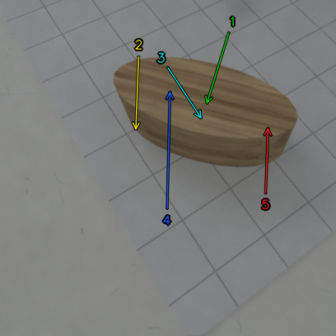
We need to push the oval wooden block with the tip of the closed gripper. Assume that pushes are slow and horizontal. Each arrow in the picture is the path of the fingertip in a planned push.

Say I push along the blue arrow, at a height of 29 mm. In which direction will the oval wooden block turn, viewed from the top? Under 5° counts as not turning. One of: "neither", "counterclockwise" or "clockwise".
clockwise
